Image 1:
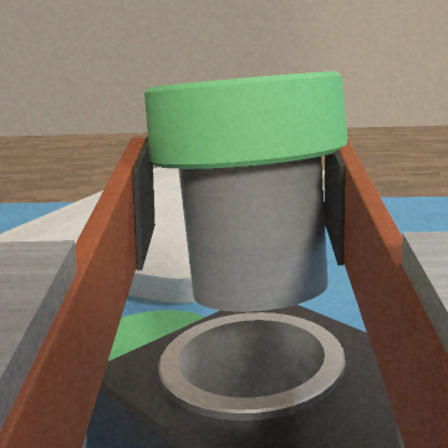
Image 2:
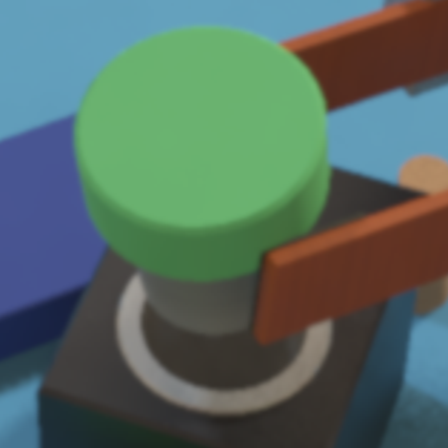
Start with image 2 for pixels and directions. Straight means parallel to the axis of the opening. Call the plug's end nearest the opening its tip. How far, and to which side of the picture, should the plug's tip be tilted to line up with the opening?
5° to the left
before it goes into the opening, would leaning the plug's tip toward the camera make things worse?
no
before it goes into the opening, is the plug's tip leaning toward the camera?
no
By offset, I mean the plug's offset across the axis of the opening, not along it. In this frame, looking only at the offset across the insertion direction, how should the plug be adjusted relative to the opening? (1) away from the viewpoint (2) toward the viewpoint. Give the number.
2
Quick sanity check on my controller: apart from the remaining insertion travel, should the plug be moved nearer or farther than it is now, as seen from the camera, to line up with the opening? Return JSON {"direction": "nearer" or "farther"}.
{"direction": "nearer"}
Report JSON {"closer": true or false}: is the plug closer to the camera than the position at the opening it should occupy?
{"closer": false}
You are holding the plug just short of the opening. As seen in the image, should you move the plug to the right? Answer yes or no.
Yes
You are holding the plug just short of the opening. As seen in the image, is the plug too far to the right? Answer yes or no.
No
